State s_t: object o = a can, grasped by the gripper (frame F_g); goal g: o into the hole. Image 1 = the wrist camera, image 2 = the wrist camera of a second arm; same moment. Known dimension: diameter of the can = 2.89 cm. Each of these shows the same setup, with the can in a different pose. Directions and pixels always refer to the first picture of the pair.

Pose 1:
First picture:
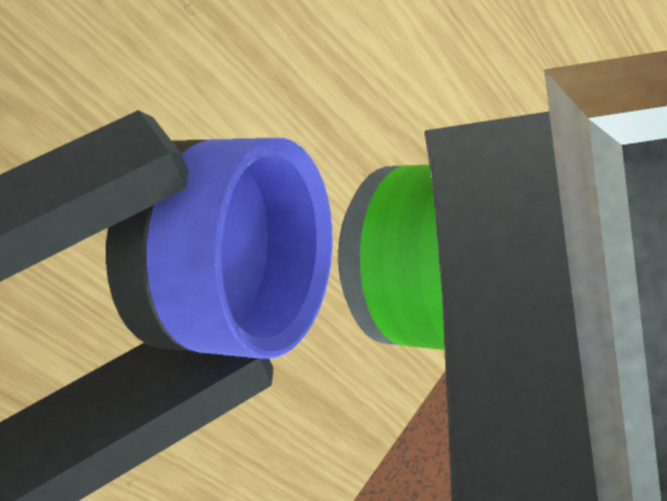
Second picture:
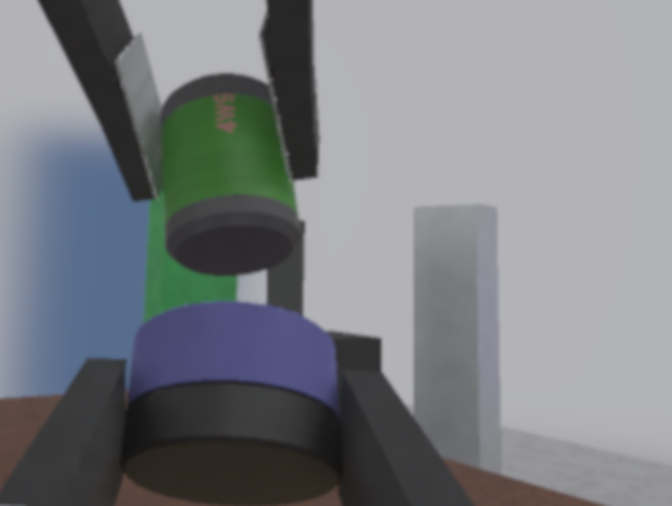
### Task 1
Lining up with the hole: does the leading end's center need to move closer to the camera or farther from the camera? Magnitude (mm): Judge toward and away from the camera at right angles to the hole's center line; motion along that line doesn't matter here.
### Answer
farther, 1.2 mm

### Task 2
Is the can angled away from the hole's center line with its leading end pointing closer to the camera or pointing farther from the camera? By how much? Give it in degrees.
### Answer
farther, 9°
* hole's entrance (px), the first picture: (281, 245)
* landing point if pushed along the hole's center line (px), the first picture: (277, 249)

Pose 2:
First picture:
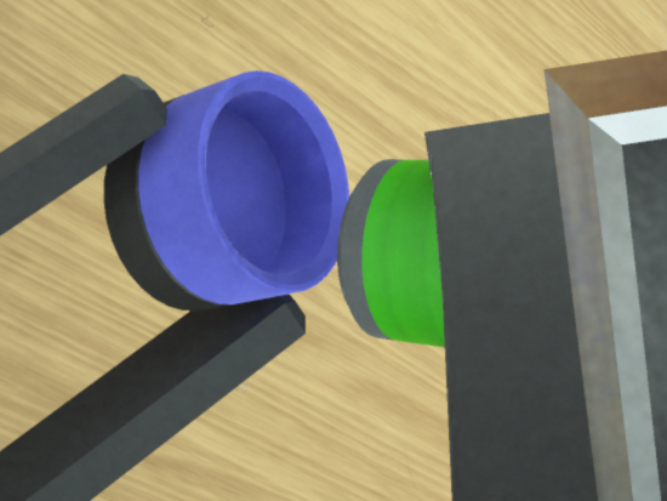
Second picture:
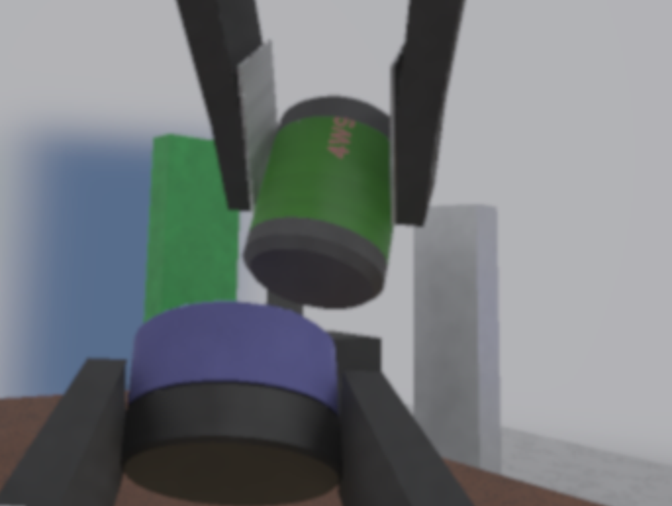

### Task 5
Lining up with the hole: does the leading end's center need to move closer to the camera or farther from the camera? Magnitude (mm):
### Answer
closer, 4.1 mm

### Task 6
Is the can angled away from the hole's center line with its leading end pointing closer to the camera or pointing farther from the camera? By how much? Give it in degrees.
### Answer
closer, 2°
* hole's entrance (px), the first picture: (282, 178)
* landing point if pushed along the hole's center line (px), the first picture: (316, 259)

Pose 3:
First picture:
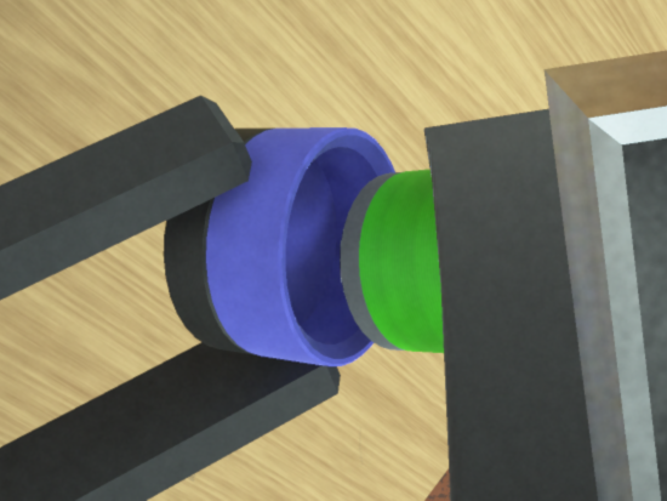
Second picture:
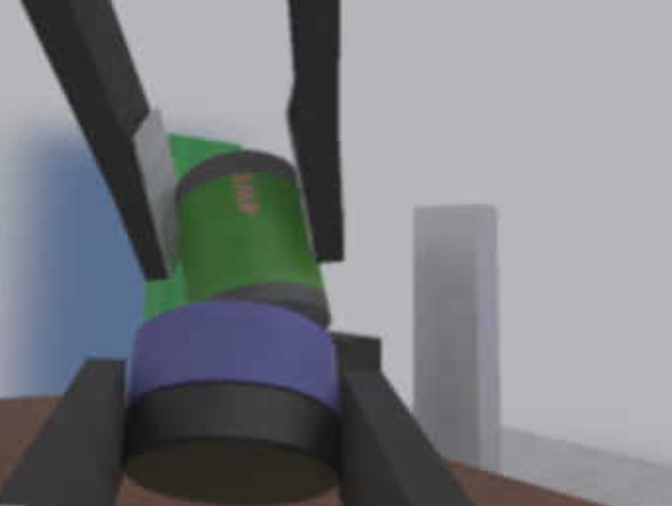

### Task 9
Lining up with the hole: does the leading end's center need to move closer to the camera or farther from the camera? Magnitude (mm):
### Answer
closer, 6.7 mm

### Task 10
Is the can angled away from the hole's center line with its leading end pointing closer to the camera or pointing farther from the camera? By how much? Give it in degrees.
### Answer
farther, 9°
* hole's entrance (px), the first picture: (350, 244)
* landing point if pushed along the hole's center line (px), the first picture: (370, 258)
